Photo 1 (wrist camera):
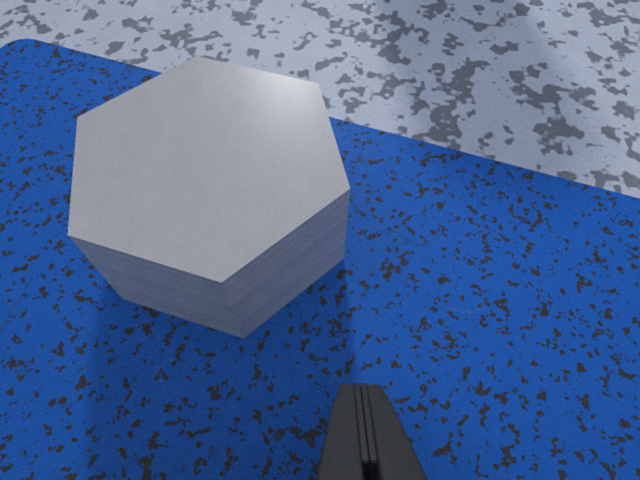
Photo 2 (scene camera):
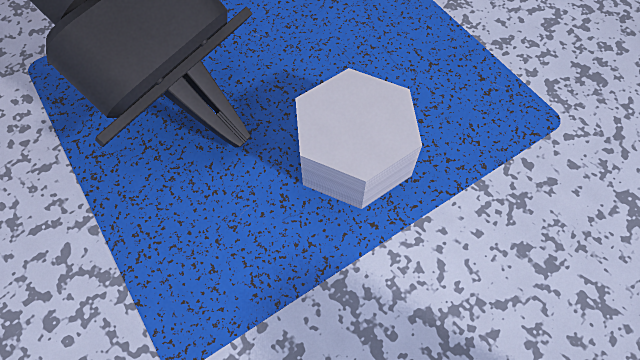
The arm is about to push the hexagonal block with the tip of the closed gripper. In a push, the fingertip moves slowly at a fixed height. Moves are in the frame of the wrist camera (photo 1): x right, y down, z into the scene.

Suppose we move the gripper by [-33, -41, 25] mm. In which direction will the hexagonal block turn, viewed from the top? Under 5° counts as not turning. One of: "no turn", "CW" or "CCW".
no turn

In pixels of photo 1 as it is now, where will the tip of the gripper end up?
[241, 232]

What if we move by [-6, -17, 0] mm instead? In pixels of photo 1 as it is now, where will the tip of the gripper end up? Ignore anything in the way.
[335, 326]
